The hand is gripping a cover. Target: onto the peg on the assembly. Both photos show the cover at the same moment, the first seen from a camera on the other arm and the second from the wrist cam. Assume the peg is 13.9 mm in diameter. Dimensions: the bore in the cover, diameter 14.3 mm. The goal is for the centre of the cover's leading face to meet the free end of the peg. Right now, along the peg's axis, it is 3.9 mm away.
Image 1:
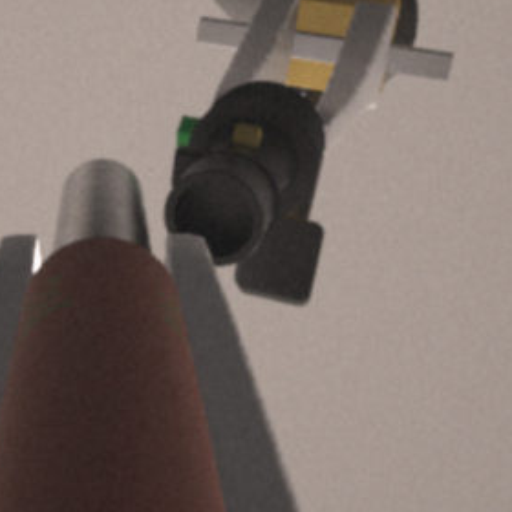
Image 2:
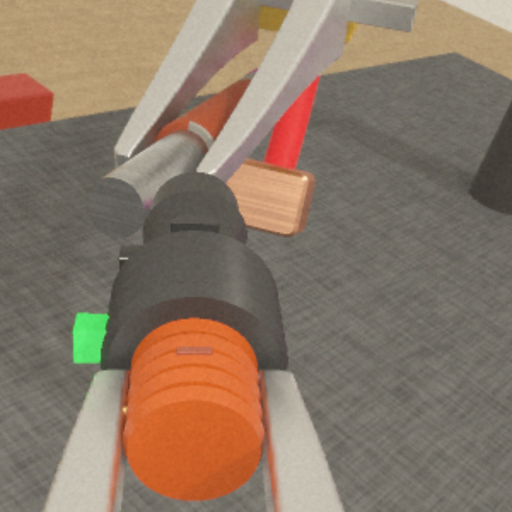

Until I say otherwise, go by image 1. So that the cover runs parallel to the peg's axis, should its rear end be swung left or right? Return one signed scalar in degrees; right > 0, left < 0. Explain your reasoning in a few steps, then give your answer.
Leading end at (212, 219)
50 mm back along its center line: (260, 143)
If it were straight, that would be at (185, 151)
The difference has a component of 74.2 px right
At about 4.37 px/mm, that's 74.2 / 4.37 = 17.0 mm
Its rear end leans asin(17.0 / 50) = 20° that way, so its leading end points left
Final answer: -20

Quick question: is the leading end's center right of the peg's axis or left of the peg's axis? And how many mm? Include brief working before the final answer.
Leading end at (212, 219), peg at (102, 198)
Gap along the axis ≈ 3.9 mm
Pushed straight on, it lands at (215, 227)
Its miss has a component of 105.2 px right
Scale that way ≈ 5.88 px/mm
Offset = 105.2 / 5.88 = 17.9 mm
Final answer: 17.9 mm right

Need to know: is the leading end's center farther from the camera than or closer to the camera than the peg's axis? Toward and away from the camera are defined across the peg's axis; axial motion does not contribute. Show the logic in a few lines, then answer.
Image 1: leading end at (212, 219), peg at (102, 198)
Image 2: leading end at (195, 212), peg at (114, 208)
Let g be the gap along the axis, d the offset away from image 1's camera, and s the offset to the right in image 1
s ≈ 17.9 mm
In image 1 it looks -3.8 mm out along the axis: 0.29 g - 0.93 d + 0.2 s = -3.8
In image 2 it looks -12.6 mm out along the axis: 0.52 g - 0.73 d - 0.45 s = -12.6
Solving: g = 4.3 mm, d = 9.3 mm
Final answer: Farther
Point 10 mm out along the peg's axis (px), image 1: (102, 182)
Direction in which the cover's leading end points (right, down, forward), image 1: [-0.34, 0.30, -0.89]
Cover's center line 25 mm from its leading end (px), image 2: (194, 271)
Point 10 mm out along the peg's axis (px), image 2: (95, 223)
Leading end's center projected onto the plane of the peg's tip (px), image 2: (201, 206)

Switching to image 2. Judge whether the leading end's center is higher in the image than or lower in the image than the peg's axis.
Higher
